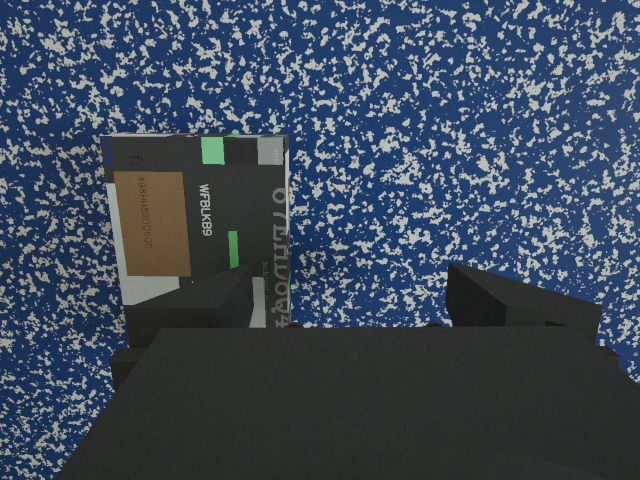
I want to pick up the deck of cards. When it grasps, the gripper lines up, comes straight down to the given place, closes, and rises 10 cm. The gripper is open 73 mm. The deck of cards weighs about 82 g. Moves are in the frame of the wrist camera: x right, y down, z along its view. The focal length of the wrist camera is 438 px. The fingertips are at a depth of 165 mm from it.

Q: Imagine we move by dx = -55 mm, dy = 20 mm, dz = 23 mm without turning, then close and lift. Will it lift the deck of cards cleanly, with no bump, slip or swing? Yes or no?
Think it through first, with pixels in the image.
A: Open fingertips: [133, 325] and [303, 324]
Their height above the table: 3 mm
Way in: clear.
The fingers overlap it by 15 mm from their tips.
Width at the pads: 63 mm
Once gripped, the pads press on it head-on.
Weight: about 82 g
Center of mass: [207, 251], 35 mm horizontally from the middle of where it's gripped
The pads can hold that.
Answer: Yes

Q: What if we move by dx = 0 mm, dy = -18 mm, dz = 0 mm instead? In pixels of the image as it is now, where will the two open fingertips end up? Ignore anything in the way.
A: [252, 237] and [446, 236]
